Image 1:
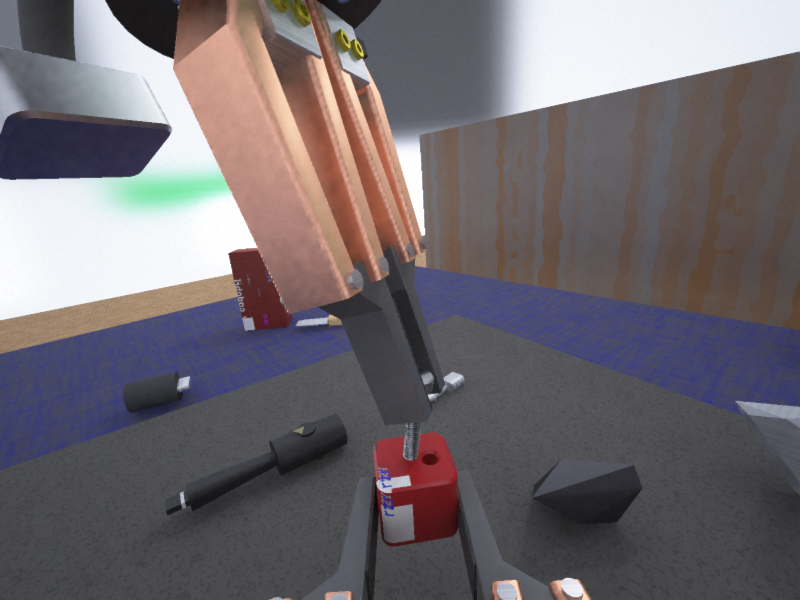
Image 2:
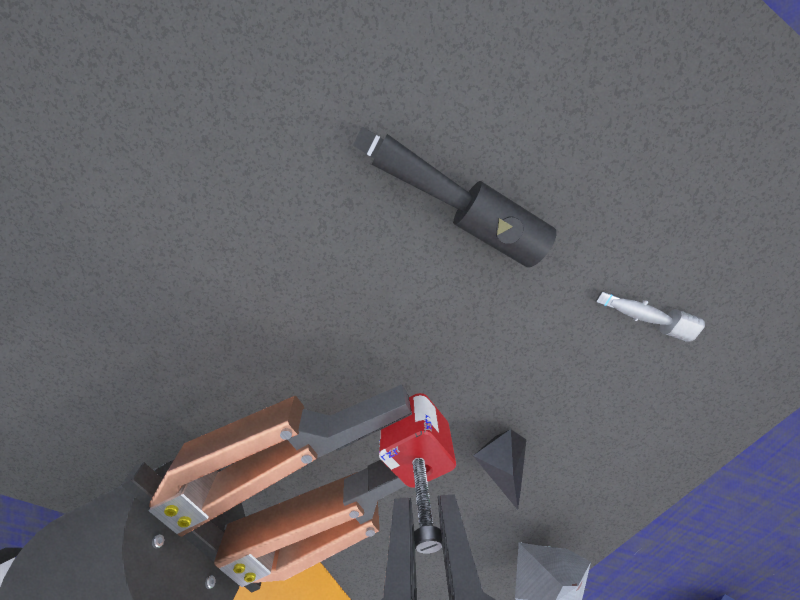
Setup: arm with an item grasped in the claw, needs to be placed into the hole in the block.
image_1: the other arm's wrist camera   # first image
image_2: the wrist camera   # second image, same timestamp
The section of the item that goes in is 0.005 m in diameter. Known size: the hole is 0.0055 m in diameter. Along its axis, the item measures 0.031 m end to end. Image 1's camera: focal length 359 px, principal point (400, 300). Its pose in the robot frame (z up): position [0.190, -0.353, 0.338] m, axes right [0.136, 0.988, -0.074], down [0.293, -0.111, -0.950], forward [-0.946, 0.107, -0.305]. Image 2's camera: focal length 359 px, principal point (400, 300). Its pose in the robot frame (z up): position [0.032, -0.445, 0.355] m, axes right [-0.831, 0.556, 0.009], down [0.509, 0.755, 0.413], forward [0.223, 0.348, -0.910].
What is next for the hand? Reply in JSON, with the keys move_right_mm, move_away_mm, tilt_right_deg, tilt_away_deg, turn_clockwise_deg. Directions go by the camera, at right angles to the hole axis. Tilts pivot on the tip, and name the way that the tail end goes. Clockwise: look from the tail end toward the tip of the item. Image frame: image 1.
{"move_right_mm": 6.6, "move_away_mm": -0.3, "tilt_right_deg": -8, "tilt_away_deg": 0, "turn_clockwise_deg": 0}
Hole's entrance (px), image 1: (429, 457)
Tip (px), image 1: (410, 455)
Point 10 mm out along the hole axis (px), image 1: (428, 432)
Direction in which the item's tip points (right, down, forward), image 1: [-0.08, 0.95, 0.31]
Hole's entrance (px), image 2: (424, 470)
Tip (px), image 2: (418, 461)
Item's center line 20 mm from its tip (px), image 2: (424, 512)
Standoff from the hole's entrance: 0.4 mm
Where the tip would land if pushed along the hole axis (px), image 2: (418, 460)
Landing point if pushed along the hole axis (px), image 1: (410, 457)
